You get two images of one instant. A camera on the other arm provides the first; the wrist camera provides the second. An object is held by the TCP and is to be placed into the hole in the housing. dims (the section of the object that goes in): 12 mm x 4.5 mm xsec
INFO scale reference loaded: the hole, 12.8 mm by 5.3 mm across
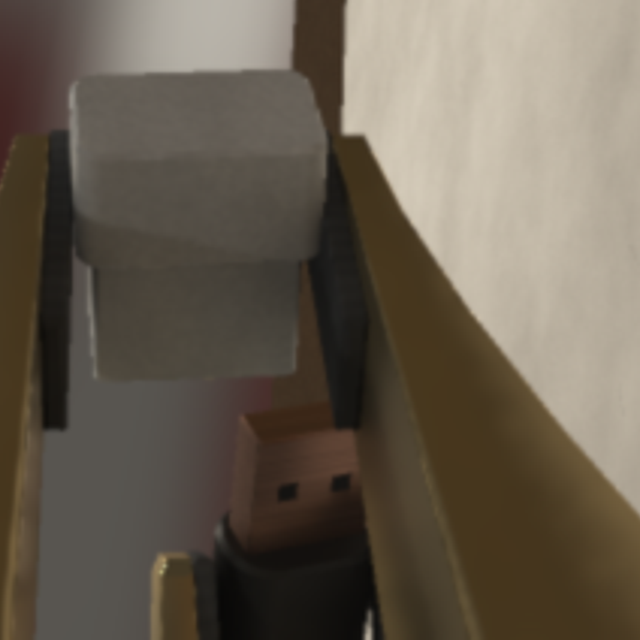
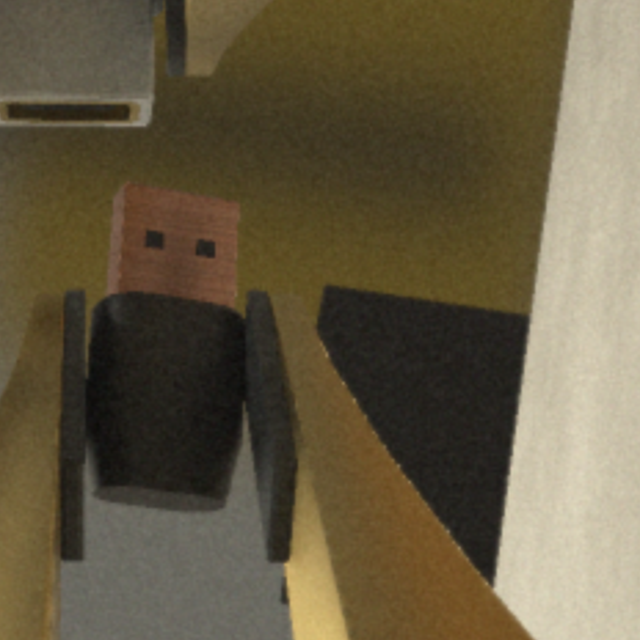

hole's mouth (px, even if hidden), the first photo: (190, 344)
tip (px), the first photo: (309, 418)
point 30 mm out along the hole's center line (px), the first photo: (184, 595)
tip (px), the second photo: (176, 198)
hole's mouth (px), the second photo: (68, 111)
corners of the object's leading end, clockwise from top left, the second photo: (125, 180), (239, 200), (224, 215), (113, 195)
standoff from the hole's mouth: 0.009 m
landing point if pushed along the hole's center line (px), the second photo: (175, 113)
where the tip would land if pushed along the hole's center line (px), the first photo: (314, 337)

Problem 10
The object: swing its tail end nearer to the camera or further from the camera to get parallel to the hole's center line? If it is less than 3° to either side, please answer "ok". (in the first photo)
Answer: further

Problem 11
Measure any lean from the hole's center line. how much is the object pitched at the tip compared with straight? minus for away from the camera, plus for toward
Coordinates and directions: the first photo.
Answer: -7.2°

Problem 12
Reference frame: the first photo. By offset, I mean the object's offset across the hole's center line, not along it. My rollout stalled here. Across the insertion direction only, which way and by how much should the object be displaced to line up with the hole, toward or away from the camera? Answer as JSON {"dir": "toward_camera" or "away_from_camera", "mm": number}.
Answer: {"dir": "toward_camera", "mm": 2}

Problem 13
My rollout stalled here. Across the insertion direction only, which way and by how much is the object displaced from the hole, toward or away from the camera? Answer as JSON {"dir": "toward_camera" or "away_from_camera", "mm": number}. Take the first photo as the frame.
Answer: {"dir": "away_from_camera", "mm": 2}

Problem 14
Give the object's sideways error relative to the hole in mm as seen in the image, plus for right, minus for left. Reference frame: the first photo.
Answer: +11 mm

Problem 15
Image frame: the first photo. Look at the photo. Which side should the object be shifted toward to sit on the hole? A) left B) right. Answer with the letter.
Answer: A

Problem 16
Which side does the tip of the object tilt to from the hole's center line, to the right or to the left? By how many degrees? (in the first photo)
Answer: 2.7° right

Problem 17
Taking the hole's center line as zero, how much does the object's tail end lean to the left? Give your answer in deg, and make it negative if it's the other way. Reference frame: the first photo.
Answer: 2.7

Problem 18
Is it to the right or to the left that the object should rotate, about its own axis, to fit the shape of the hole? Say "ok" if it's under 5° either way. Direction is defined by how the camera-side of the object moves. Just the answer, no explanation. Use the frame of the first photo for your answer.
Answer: left

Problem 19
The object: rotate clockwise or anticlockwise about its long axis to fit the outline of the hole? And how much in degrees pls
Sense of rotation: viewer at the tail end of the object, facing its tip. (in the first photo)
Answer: 15.4° anticlockwise

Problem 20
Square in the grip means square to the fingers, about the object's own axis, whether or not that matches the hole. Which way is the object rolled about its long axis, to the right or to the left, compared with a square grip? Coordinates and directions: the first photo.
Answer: right

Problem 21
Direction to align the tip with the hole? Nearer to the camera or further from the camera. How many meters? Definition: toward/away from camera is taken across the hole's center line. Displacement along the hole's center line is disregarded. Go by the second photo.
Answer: 0.000 m

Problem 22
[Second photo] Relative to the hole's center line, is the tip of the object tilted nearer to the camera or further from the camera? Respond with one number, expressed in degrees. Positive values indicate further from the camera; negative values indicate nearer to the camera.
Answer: 6.7

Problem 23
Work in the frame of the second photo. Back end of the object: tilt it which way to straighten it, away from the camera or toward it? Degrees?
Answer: Away from the camera, 6.7°
